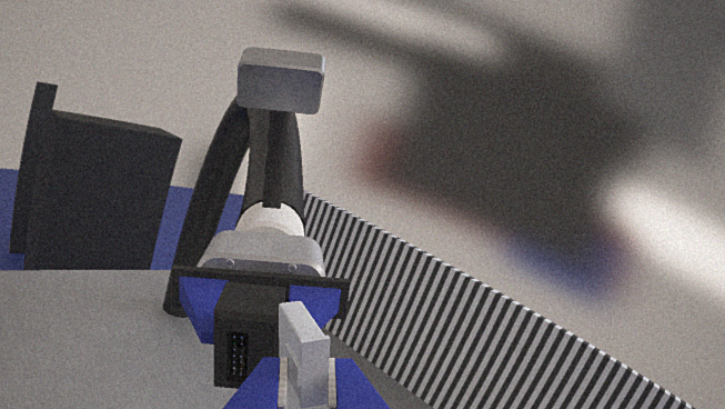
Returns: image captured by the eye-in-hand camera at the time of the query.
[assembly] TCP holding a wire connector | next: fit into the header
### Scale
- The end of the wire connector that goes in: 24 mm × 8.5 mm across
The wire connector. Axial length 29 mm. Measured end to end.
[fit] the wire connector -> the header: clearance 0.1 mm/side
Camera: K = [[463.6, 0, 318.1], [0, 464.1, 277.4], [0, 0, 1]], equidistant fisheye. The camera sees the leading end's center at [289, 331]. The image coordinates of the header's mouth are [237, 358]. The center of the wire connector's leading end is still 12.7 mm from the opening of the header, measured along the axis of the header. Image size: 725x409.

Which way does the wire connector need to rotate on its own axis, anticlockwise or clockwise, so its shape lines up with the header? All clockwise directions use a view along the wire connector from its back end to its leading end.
clockwise

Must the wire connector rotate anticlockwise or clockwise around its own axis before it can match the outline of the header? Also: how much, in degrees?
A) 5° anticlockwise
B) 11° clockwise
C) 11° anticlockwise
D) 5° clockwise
D

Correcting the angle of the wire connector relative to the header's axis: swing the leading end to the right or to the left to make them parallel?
right

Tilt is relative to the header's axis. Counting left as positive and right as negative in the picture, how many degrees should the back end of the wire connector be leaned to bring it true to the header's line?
18°

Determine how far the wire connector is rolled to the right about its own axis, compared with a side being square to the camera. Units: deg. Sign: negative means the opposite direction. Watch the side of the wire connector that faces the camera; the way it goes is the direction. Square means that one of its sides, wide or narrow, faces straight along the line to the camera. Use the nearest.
25

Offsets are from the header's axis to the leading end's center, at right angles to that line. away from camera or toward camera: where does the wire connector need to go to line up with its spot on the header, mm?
away from camera, 23.6 mm

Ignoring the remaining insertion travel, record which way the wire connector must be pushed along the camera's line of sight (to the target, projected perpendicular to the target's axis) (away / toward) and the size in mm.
Away, 23.6 mm

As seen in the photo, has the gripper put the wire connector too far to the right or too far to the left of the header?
It has put it too far to the right.

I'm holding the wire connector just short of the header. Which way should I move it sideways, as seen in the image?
Left.
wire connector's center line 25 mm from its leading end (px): [311, 368]
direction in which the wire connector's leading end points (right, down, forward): [-0.33, -0.39, 0.86]
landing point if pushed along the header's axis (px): [291, 316]
